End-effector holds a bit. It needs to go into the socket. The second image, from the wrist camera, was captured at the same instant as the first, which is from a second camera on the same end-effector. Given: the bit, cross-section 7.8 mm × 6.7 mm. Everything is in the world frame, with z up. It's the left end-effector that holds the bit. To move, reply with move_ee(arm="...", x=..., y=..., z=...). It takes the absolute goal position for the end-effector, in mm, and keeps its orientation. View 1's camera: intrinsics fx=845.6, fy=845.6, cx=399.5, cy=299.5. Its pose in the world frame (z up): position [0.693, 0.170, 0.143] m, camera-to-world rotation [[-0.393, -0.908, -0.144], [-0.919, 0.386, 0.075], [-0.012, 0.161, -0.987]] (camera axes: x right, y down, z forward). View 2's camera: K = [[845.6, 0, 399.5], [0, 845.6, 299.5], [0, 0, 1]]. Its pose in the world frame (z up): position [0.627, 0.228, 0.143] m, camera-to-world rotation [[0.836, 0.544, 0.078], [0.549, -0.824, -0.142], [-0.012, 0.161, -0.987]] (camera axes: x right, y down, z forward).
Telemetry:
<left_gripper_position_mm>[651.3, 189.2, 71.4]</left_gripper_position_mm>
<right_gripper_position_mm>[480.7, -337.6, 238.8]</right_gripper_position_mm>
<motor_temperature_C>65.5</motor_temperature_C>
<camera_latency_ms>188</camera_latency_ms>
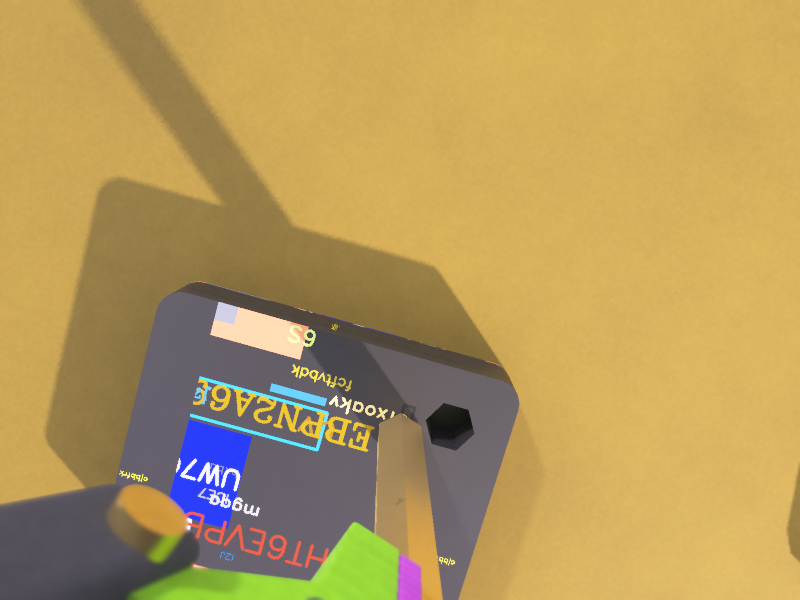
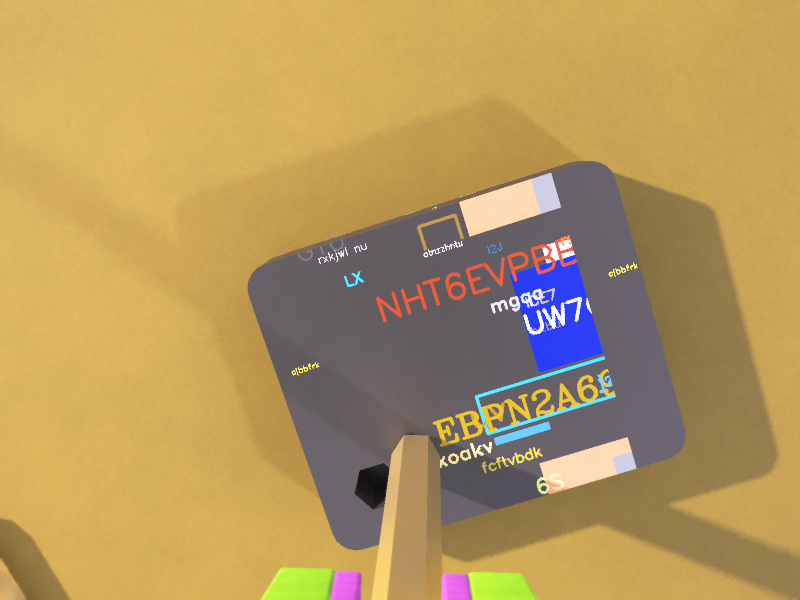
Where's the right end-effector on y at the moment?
-337.6 mm
